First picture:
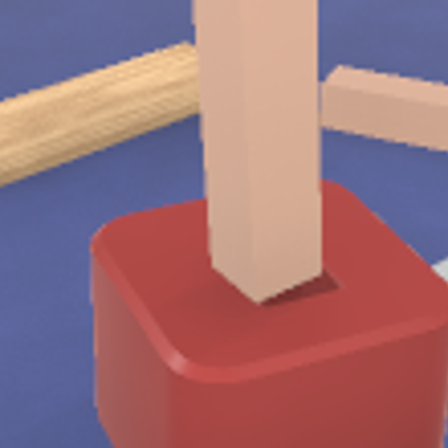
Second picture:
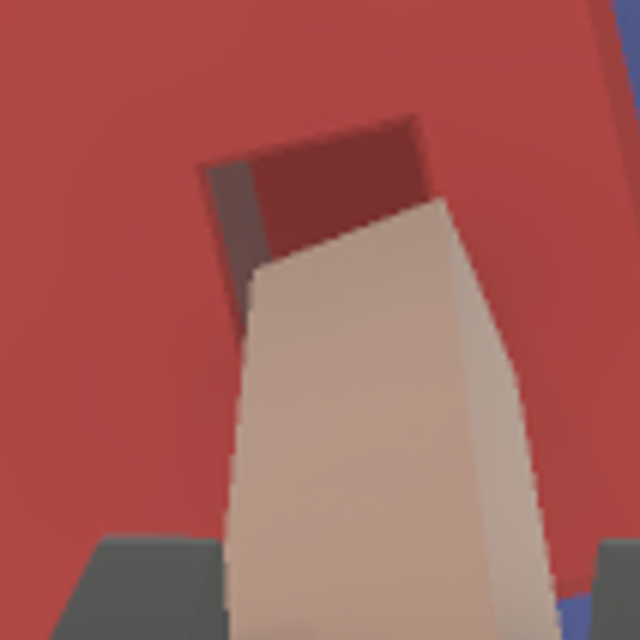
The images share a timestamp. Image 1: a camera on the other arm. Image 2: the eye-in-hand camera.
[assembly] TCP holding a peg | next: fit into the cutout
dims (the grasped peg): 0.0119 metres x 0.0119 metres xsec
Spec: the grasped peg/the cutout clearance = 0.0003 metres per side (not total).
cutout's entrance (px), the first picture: [286, 274]
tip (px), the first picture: [266, 272]
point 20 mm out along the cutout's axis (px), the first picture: [292, 159]
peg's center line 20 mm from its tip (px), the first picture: [261, 156]
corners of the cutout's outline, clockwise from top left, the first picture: [233, 262], [304, 245], [342, 286], [267, 304]
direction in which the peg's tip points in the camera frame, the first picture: [0.03, 0.86, 0.50]
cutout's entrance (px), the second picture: [331, 247]
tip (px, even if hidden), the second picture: [385, 322]
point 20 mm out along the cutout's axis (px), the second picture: [323, 307]
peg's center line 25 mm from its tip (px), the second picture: [390, 445]
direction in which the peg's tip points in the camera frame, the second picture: [-0.04, -0.15, 0.99]
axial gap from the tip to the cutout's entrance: 3 mm
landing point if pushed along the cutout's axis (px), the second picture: [385, 313]
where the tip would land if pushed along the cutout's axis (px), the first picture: [265, 288]
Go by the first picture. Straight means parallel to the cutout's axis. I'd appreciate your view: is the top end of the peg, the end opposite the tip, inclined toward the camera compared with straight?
Yes
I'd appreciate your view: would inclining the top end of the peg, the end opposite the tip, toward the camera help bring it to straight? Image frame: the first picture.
No
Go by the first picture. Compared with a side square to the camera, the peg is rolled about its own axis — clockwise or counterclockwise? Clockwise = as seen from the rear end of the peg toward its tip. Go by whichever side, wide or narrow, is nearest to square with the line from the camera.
counterclockwise
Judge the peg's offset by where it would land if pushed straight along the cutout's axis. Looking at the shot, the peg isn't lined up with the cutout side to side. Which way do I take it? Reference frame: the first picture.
Right
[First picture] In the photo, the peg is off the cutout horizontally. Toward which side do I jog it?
The right side
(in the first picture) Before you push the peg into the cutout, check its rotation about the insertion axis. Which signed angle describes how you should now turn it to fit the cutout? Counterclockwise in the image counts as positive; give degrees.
-9°
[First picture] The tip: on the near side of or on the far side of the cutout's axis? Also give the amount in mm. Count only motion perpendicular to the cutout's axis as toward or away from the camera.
4 mm to the near side
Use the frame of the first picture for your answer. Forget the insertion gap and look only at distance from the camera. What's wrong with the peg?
Too close to the camera.
